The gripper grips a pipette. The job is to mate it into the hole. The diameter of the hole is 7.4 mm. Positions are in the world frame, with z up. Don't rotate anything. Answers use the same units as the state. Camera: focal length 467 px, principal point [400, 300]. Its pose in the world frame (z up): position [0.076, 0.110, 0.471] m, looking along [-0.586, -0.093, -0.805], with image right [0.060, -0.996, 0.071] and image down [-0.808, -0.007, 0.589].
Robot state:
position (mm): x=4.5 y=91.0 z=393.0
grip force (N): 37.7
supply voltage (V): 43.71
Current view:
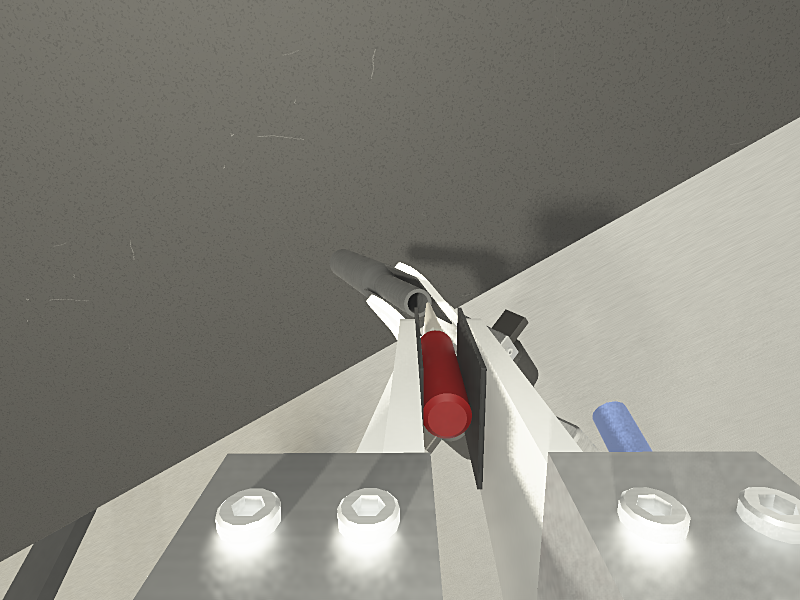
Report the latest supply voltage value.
43.71 V
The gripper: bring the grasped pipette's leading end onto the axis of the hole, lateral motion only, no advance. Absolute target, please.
x=3.9 y=92.1 z=393.6
